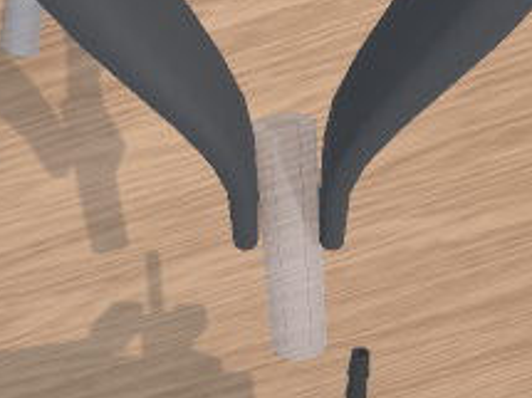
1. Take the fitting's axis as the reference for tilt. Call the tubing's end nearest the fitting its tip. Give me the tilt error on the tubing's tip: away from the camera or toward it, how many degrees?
Toward the camera, 2°
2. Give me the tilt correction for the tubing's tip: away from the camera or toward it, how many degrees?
Away from the camera, 2°
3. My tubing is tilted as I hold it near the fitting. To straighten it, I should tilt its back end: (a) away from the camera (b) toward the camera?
b
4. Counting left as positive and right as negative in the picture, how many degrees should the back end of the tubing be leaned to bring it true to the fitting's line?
-6°
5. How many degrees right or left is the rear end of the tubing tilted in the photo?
6° left.
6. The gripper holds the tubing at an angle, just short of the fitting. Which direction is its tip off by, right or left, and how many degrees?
Right, 6 degrees
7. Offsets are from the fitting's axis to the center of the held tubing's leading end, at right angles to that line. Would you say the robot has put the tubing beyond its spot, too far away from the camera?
No
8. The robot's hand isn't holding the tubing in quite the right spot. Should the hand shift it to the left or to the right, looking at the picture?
It should shift it to the right.
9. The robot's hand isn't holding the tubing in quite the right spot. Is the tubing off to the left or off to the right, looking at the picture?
It's off to the left.
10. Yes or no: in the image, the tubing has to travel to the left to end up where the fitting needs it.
No
